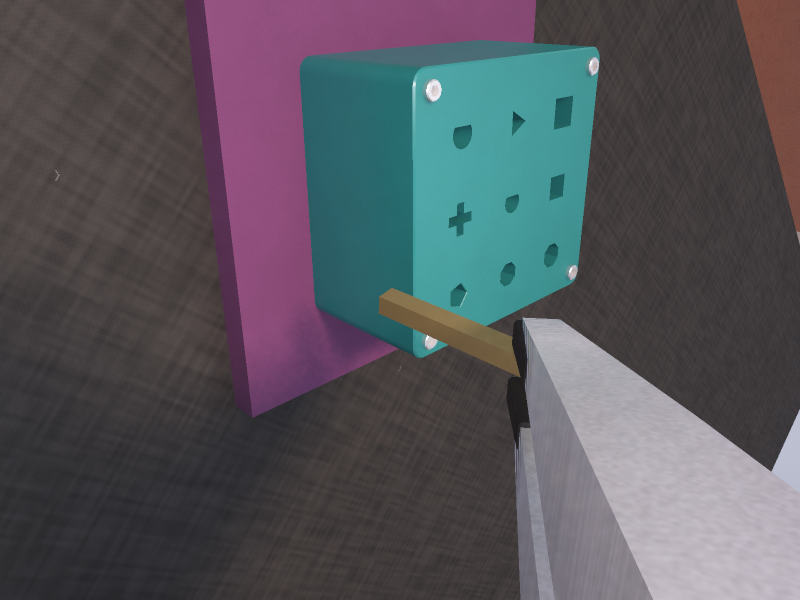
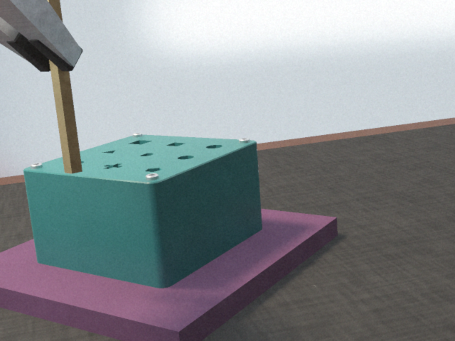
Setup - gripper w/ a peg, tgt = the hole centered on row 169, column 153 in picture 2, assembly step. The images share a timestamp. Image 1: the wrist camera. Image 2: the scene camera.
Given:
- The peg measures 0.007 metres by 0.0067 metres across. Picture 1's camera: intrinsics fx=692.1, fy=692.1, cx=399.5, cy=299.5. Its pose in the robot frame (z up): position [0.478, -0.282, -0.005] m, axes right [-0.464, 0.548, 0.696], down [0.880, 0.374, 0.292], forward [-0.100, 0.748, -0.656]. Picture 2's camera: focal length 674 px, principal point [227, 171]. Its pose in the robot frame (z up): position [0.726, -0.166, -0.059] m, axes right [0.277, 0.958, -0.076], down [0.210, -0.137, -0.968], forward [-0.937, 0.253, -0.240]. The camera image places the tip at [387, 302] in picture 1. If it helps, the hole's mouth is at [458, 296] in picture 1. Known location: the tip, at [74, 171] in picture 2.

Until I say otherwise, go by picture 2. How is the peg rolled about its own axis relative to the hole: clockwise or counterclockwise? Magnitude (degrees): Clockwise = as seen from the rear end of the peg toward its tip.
4° clockwise
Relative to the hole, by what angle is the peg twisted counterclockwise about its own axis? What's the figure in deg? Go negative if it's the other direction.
-4
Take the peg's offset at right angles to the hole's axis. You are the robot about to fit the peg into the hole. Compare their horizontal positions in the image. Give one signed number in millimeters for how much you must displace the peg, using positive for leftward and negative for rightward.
-31.7 mm
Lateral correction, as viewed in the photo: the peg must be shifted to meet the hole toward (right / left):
Right
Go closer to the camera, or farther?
Farther.
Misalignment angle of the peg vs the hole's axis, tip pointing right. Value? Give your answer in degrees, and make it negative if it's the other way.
0
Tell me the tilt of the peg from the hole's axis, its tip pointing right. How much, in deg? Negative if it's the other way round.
0
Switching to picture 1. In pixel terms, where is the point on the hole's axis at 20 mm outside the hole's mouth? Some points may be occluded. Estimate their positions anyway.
[514, 317]
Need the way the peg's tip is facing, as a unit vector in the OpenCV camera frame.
[-0.70, -0.29, 0.66]
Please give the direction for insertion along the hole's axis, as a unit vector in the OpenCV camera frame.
[-0.70, -0.29, 0.66]
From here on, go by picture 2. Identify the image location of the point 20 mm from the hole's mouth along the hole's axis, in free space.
[148, 123]
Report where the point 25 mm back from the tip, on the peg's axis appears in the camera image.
[65, 108]
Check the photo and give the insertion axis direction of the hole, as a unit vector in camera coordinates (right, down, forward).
[0.08, 0.97, 0.24]
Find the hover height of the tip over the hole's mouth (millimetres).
6.9
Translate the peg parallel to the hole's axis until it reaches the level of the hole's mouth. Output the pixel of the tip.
[76, 188]
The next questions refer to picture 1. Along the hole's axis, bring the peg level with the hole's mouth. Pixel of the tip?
[369, 294]
